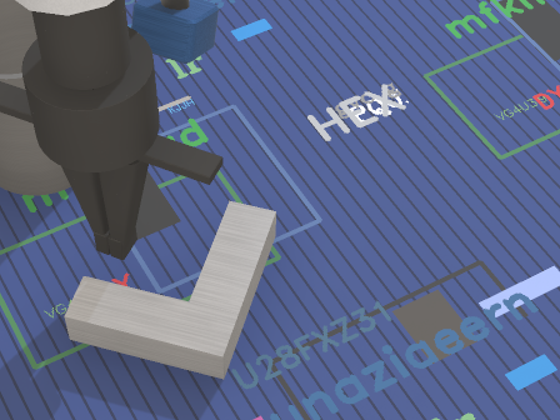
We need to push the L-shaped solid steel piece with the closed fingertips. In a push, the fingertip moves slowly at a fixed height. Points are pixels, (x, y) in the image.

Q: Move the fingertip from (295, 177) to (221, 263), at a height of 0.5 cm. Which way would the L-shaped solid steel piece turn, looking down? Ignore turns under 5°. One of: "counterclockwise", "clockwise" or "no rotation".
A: no rotation
